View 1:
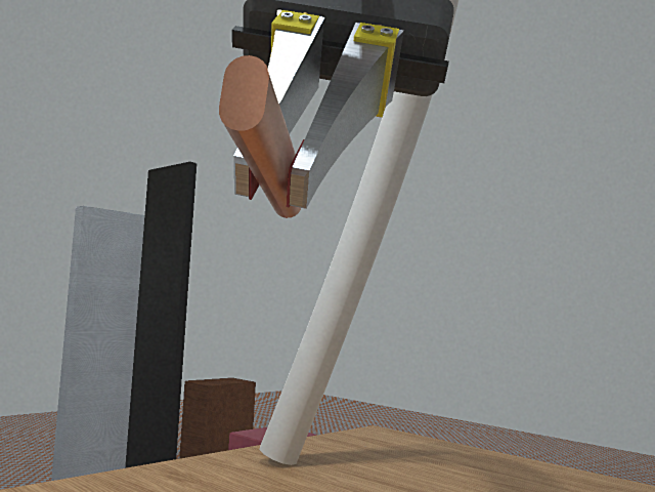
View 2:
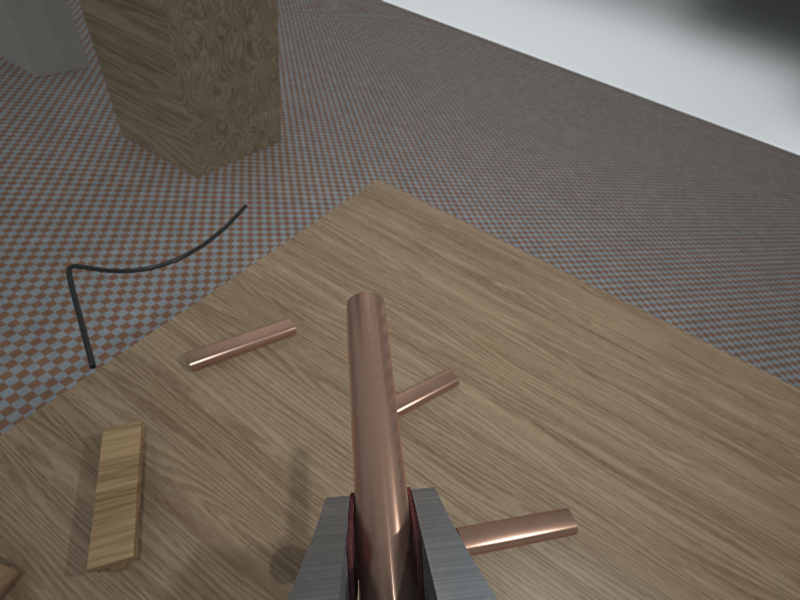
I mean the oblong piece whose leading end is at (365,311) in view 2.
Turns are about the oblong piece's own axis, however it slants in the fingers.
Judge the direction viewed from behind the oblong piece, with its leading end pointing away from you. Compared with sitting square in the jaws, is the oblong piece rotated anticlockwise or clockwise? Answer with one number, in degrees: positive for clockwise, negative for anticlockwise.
5.9
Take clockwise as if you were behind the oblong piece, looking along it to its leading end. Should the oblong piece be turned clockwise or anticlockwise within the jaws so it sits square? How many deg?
5.9° anticlockwise
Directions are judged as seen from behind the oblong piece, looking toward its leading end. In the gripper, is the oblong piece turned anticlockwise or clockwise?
clockwise
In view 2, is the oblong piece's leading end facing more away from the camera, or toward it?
away
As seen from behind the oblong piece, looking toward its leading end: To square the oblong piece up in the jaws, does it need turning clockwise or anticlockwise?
anticlockwise
